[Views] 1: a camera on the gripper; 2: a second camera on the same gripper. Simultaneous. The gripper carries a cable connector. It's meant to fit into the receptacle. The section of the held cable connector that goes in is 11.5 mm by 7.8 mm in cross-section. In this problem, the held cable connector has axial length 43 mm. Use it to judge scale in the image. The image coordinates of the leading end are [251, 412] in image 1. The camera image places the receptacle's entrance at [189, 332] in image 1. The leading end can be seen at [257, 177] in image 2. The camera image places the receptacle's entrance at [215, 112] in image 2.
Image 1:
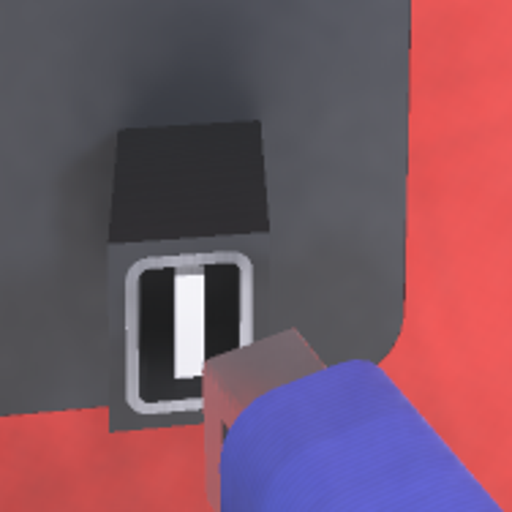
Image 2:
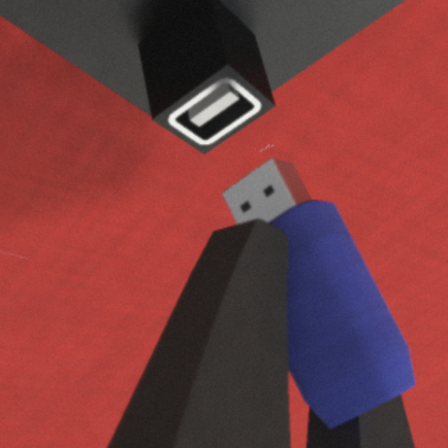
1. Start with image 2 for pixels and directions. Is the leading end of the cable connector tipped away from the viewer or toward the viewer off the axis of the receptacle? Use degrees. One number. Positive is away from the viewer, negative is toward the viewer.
-18
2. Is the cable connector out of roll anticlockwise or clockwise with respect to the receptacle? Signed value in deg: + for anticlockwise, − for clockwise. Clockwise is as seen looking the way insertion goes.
+2
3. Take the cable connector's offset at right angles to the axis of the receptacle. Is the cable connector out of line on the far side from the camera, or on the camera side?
On the far side from the camera, 3 mm.
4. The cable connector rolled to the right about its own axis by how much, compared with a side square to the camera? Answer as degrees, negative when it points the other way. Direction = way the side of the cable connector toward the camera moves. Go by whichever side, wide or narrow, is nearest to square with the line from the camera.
-25
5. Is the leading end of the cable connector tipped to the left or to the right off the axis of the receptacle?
Left
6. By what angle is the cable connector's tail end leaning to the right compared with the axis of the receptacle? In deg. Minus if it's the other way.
+12
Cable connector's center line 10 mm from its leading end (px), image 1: [309, 495]
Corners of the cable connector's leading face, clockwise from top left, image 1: [200, 359], [296, 324], [300, 463], [205, 502]
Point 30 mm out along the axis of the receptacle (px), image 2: [249, 255]
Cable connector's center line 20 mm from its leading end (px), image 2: [309, 281]
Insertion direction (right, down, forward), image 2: [-0.27, -0.86, 0.42]
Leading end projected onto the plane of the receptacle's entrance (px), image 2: [242, 119]
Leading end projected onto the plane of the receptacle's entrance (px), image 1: [245, 302]
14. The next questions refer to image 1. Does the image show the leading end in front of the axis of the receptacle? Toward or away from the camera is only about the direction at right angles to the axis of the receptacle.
Yes
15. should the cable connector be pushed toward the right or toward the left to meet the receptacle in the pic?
toward the left
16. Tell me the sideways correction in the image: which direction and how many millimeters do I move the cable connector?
Left, 5 mm
